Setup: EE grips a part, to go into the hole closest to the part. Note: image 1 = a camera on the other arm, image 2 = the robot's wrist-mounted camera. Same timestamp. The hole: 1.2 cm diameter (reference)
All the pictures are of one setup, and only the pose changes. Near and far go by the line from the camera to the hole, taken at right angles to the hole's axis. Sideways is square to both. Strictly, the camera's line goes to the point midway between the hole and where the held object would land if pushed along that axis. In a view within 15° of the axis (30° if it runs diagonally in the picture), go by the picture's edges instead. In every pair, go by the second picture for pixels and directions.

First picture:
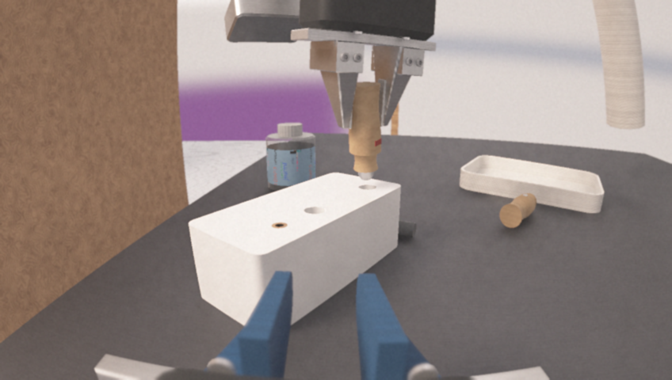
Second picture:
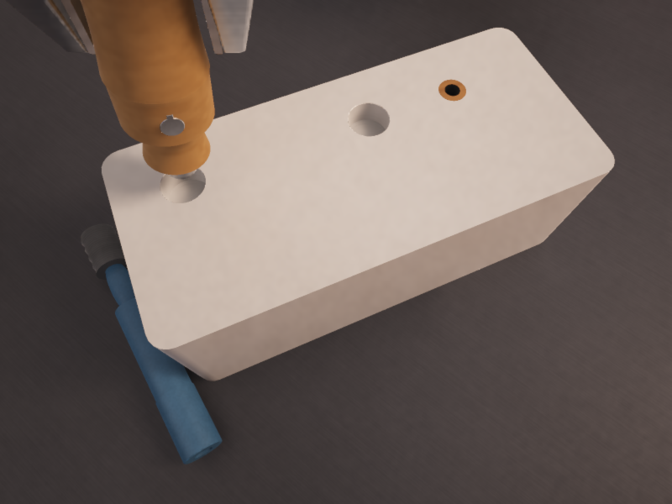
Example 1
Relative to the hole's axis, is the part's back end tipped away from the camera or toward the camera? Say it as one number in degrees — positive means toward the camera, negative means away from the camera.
-1
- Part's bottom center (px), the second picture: (181, 168)
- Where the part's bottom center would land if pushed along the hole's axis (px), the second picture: (188, 182)
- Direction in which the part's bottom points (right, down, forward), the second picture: [-0.12, 0.49, 0.86]
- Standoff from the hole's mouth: 6.5 mm

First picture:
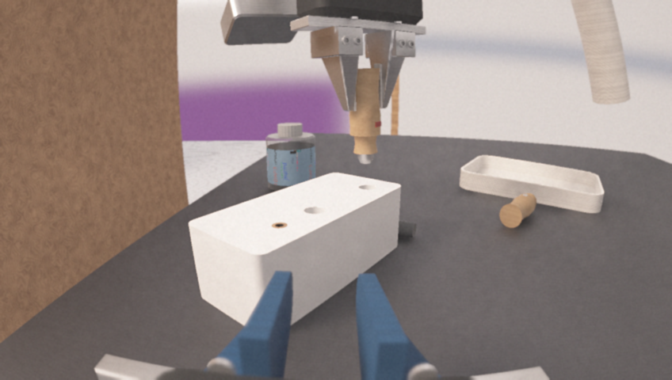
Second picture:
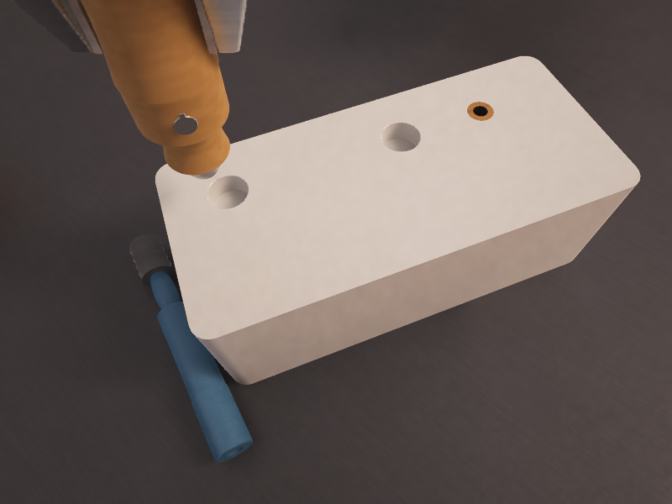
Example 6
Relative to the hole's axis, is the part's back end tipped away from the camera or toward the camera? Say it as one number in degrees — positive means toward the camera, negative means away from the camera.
1
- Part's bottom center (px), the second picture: (204, 168)
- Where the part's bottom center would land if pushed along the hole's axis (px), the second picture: (220, 204)
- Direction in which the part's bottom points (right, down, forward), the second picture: [0.00, 0.49, 0.87]
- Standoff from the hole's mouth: 15.9 mm

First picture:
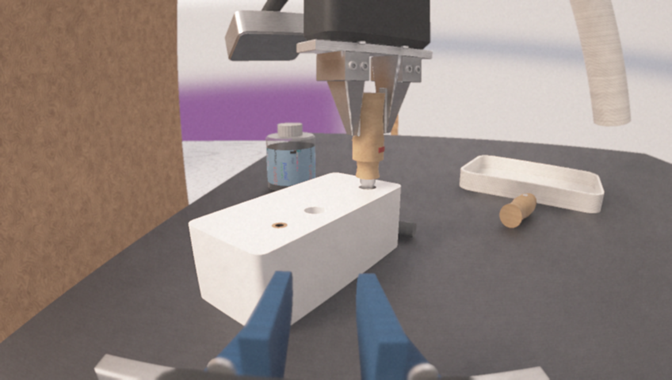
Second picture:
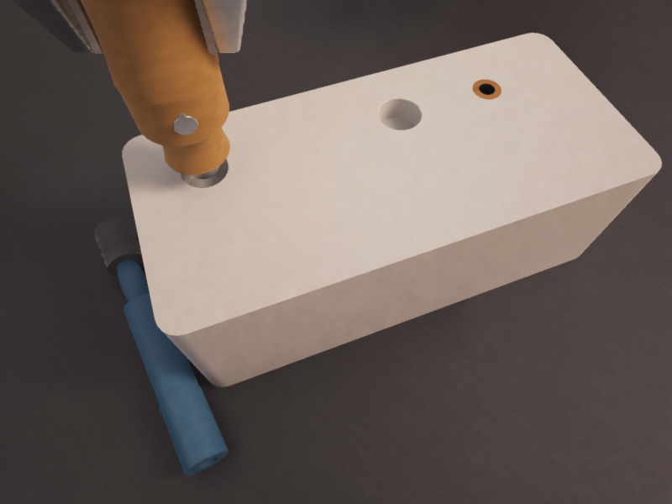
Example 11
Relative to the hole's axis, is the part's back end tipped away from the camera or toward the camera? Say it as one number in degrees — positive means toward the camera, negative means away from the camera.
0
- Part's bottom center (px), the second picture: (204, 168)
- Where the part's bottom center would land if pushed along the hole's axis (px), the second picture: (204, 168)
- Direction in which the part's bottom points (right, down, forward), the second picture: [0.00, 0.49, 0.87]
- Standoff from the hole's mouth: 0.1 mm

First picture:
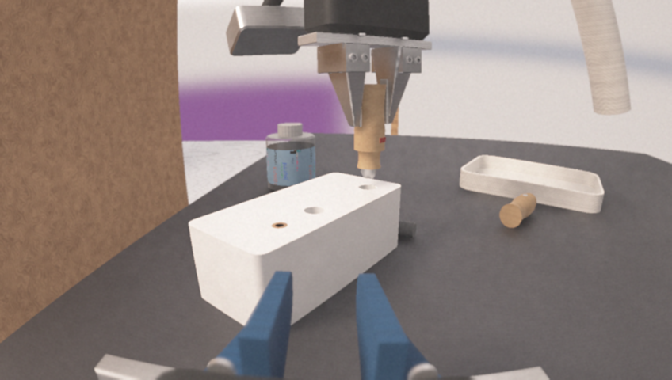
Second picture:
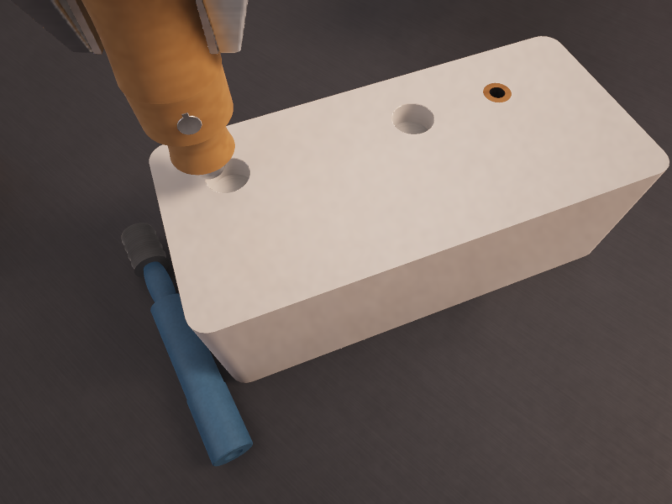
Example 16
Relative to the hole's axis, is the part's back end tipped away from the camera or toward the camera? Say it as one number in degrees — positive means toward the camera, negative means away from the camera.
0
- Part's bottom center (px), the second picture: (210, 168)
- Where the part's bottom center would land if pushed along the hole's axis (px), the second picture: (215, 182)
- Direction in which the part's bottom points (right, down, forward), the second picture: [0.03, 0.49, 0.87]
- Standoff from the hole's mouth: 5.8 mm

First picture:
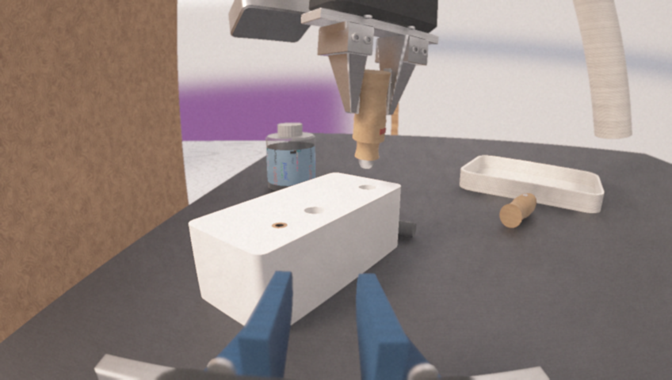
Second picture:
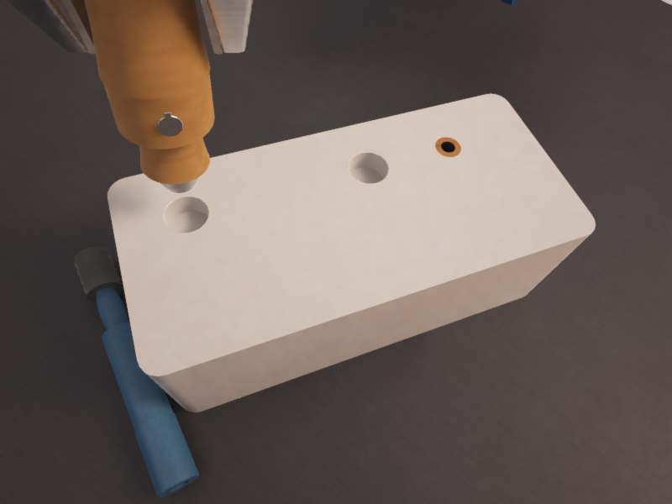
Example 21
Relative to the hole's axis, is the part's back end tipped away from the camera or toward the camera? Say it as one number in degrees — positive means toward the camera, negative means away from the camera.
-7
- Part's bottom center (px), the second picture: (180, 182)
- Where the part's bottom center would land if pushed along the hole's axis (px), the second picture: (191, 214)
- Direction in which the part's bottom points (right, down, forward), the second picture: [-0.11, 0.61, 0.78]
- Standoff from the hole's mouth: 14.4 mm
